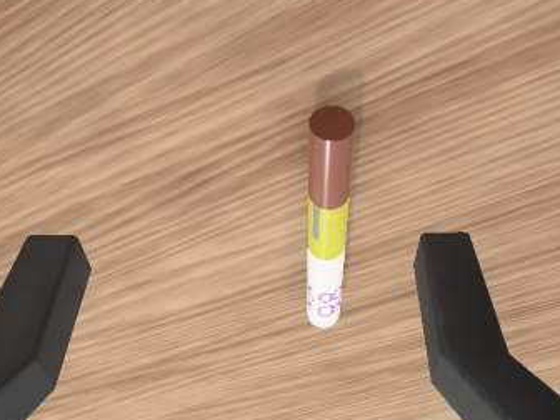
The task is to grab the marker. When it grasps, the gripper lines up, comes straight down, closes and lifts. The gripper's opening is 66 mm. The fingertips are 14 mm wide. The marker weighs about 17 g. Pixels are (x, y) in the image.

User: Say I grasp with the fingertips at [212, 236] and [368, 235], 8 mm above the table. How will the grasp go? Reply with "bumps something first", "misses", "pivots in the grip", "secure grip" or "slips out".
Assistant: secure grip
